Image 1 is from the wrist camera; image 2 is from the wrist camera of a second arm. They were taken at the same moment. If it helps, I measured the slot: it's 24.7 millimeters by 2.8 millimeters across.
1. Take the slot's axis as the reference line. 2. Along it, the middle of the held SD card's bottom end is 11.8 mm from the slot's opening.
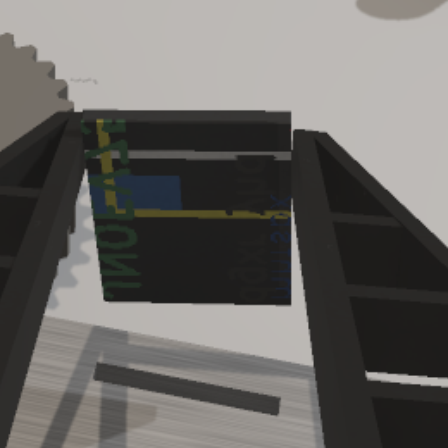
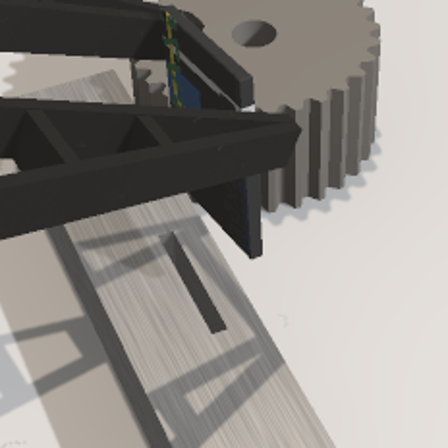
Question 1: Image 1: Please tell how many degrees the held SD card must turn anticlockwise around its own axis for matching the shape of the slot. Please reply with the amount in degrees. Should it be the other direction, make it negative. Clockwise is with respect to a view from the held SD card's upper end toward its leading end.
-7
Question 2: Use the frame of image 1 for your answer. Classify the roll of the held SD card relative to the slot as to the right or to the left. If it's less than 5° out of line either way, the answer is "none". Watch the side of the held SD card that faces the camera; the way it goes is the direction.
Right
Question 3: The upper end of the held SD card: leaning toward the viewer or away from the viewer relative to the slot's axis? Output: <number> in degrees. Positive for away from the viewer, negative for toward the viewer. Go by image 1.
1
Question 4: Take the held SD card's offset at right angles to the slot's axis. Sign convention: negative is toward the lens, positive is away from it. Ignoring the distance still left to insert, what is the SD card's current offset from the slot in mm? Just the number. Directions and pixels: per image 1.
5.5
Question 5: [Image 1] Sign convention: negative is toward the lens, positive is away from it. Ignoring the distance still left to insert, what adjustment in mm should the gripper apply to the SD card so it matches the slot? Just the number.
-5.5
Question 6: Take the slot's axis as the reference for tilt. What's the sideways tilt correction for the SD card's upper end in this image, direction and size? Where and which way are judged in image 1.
Right, 6°
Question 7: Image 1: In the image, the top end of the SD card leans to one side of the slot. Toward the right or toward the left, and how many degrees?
Toward the left, 6°
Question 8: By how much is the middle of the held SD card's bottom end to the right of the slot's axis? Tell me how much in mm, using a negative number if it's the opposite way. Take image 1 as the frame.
0.4
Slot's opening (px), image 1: (186, 388)
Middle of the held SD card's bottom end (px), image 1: (197, 298)
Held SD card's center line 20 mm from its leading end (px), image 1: (190, 189)
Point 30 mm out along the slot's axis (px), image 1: (198, 238)
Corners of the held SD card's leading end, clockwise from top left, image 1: (105, 289), (290, 293), (290, 306), (104, 302)
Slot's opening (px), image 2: (191, 280)
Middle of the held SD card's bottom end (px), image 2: (219, 218)
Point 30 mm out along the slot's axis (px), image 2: (180, 139)
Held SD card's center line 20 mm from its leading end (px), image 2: (210, 111)
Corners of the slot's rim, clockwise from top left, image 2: (157, 235), (172, 230), (227, 328), (211, 334)
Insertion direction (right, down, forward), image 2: [0.04, 0.63, 0.78]
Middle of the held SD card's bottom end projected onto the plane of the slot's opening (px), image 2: (222, 270)
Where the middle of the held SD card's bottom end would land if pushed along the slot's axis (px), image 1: (192, 353)
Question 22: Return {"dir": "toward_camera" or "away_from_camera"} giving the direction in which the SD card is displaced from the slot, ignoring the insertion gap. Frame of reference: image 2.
{"dir": "away_from_camera"}
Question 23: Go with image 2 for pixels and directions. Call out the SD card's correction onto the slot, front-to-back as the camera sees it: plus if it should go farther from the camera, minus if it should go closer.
-1.9 mm
